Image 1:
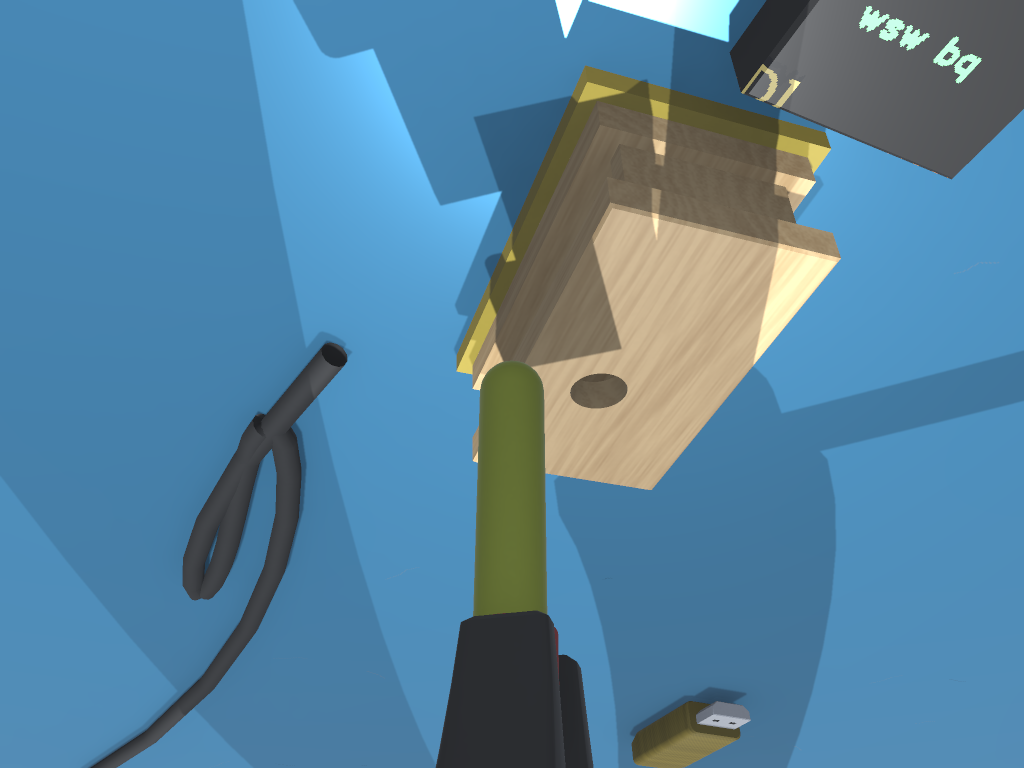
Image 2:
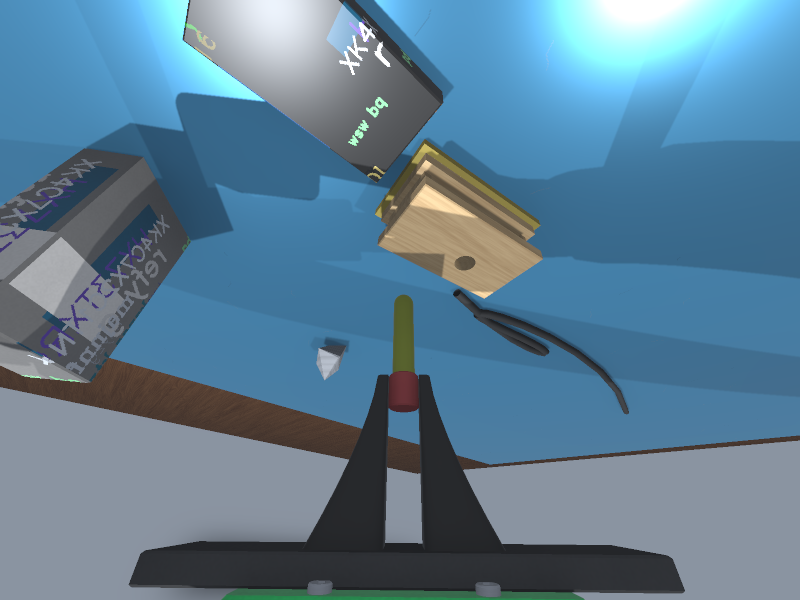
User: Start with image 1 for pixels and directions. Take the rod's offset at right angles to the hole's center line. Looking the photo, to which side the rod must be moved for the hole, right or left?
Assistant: Right

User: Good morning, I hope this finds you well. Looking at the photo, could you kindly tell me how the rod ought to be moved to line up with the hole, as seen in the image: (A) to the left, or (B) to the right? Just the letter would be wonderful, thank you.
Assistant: B

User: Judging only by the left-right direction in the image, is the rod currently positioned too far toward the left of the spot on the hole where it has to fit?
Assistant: Yes

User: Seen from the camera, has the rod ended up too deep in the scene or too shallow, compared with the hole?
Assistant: Too shallow

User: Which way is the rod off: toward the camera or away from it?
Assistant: Toward the camera, 22 mm.

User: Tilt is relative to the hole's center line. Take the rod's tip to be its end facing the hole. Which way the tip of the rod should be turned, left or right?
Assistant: It should be turned to the left.

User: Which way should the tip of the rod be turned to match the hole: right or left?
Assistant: Left

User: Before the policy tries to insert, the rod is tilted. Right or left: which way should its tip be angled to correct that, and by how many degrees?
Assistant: Left, 2 degrees

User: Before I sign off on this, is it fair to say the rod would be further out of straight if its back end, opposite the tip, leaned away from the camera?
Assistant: Yes

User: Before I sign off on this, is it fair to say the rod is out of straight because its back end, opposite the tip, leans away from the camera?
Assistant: Yes
